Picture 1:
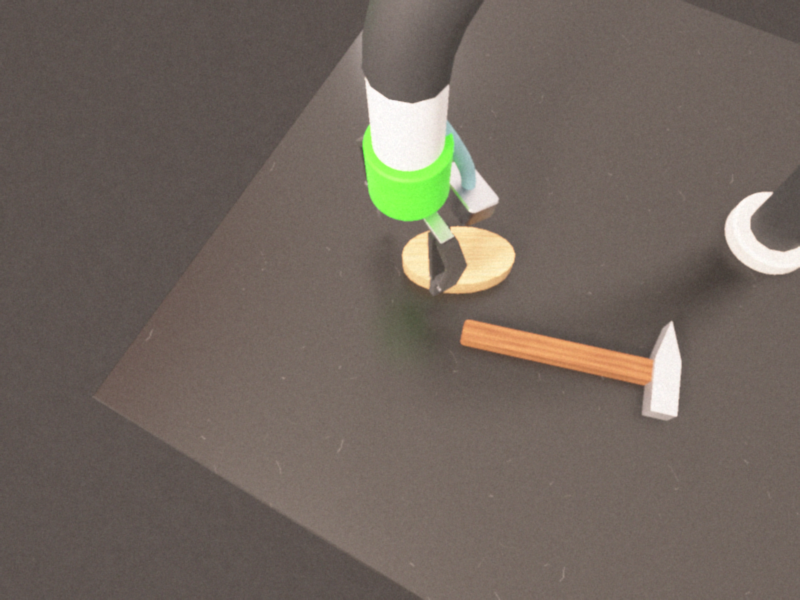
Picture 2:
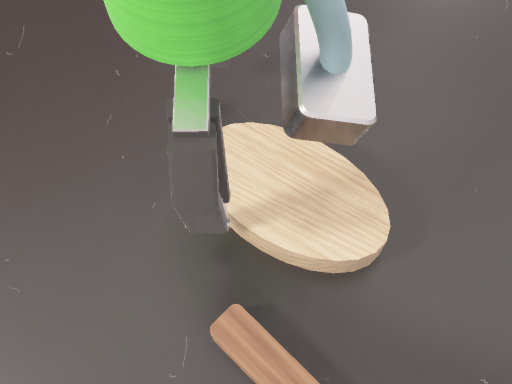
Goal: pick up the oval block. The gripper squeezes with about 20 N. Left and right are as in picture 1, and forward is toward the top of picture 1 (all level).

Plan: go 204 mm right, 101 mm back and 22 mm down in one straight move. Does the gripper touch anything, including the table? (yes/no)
yes
